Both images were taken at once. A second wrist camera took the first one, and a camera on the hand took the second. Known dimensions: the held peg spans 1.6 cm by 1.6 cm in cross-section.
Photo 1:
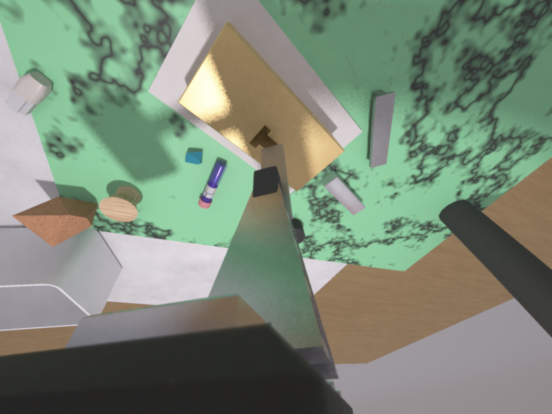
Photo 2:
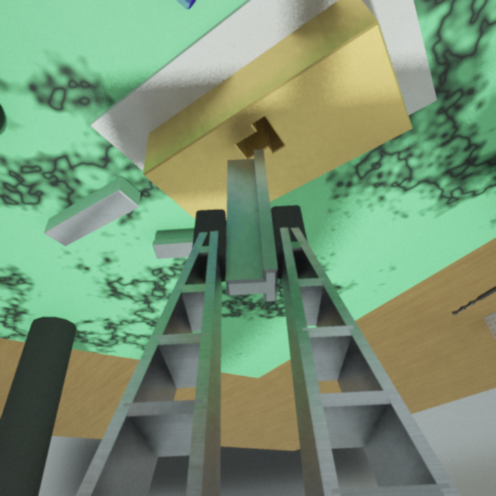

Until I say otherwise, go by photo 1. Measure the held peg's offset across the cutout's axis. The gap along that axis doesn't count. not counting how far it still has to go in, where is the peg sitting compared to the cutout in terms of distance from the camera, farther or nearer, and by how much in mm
farther, 6.2 mm
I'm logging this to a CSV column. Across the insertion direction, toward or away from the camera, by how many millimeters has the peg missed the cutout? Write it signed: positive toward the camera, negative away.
-6.2
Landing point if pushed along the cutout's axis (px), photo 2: [243, 150]
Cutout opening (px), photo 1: [265, 142]
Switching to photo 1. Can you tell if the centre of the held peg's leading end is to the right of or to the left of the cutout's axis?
Right
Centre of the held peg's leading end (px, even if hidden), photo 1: [274, 154]
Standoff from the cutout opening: 10.9 mm
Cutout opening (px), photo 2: [257, 142]
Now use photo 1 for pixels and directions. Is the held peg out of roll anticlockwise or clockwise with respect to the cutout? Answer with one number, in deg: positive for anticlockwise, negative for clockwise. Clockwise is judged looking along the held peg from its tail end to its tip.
-31
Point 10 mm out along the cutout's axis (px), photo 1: [267, 148]
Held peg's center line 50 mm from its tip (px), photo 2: [249, 244]
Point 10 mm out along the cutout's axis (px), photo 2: [260, 155]
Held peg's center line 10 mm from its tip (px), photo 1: [275, 162]
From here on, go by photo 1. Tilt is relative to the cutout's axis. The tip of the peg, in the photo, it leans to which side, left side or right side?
right
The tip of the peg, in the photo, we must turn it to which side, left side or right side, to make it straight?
left
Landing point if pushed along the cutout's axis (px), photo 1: [273, 148]
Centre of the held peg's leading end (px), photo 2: [245, 165]
